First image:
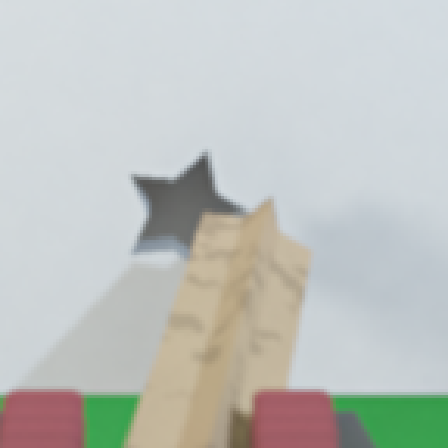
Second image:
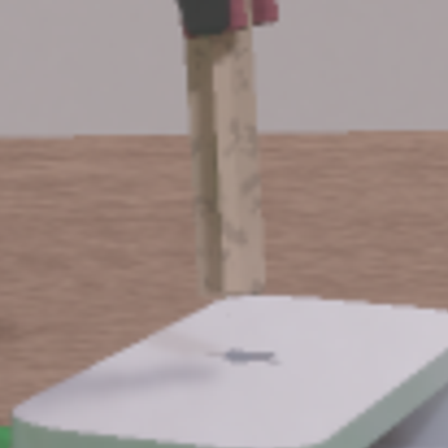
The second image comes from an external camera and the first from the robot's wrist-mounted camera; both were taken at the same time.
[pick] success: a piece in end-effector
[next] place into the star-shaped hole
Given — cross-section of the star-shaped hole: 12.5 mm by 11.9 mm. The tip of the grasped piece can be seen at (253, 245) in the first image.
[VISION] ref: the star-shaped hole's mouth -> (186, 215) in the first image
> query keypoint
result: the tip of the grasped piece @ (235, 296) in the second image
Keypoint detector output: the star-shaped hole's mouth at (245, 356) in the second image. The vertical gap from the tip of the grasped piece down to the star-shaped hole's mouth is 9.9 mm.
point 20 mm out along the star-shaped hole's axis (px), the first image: (188, 266)
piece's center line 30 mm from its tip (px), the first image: (213, 399)
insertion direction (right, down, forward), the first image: [0.00, -0.29, 0.96]
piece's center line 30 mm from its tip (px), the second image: (224, 88)
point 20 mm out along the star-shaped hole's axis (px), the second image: (254, 222)
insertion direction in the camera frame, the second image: [-0.03, 0.96, 0.26]
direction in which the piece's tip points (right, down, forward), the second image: [0.06, 1.00, 0.07]
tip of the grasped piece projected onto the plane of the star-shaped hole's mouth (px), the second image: (231, 362)
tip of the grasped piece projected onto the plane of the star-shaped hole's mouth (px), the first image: (248, 221)

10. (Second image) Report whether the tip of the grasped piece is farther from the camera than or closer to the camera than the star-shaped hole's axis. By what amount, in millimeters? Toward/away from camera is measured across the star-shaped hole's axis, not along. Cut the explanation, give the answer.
closer, 5.5 mm

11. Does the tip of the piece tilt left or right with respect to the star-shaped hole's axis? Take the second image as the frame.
right

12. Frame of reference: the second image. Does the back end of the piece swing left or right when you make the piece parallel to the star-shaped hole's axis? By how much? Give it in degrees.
right, 7 deg

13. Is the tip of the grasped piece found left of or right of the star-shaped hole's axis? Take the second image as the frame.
left

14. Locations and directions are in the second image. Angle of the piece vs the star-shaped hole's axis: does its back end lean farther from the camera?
yes

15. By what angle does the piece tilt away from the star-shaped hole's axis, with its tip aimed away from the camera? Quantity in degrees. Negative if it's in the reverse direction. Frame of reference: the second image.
-10

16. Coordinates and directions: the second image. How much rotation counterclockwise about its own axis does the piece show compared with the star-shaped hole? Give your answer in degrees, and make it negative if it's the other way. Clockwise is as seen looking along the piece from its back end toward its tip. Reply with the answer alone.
0

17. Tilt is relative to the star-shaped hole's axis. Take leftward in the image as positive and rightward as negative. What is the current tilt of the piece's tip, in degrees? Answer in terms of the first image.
-8°

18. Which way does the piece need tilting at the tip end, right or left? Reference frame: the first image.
Left
